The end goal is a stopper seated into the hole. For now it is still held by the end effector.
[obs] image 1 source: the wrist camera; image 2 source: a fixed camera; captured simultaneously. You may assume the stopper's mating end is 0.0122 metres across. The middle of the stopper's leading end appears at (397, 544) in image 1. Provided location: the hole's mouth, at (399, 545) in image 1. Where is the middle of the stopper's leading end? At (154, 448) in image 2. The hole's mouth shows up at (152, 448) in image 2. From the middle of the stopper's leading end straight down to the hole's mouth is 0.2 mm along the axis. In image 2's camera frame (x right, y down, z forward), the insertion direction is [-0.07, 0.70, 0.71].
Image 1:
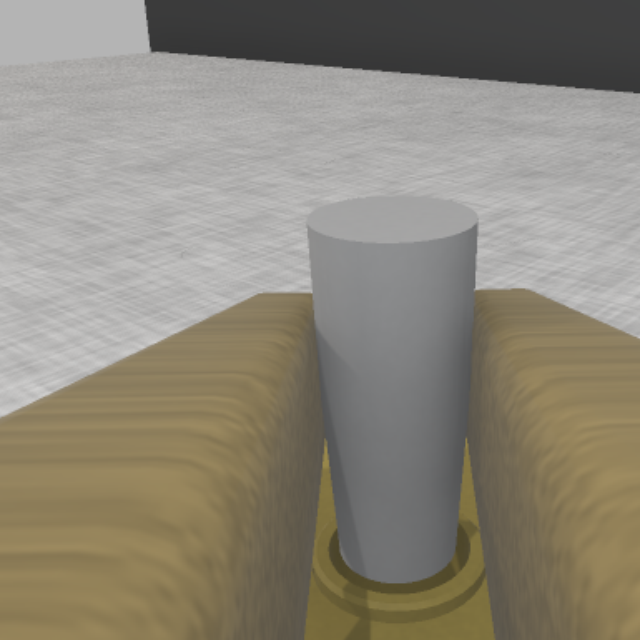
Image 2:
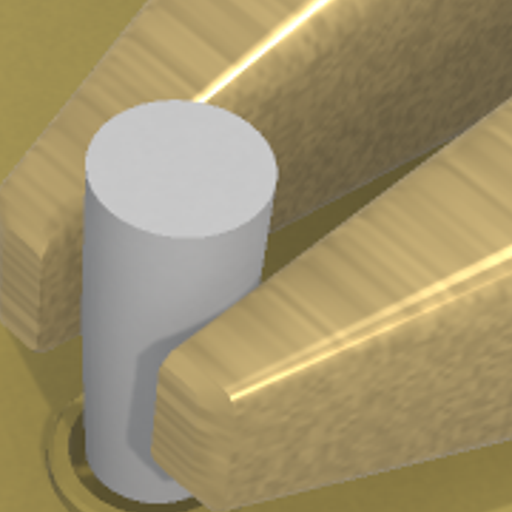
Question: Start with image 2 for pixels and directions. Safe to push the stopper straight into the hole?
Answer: Yes. It's lined up and straight, so push it straight in.
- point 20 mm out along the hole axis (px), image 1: (396, 339)
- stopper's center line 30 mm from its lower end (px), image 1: (392, 217)
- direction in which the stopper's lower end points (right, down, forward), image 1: [0.01, 0.93, 0.37]
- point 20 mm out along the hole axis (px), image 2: (170, 267)
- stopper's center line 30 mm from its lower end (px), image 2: (181, 167)
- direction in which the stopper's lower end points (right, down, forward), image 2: [-0.07, 0.70, 0.71]
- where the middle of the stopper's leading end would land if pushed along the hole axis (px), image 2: (154, 449)
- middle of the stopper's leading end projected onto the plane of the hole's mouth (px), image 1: (397, 545)
